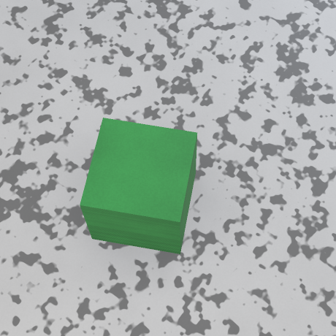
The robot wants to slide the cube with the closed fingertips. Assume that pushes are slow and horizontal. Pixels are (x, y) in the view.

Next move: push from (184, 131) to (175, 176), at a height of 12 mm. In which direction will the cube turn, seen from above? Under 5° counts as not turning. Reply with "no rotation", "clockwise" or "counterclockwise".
clockwise
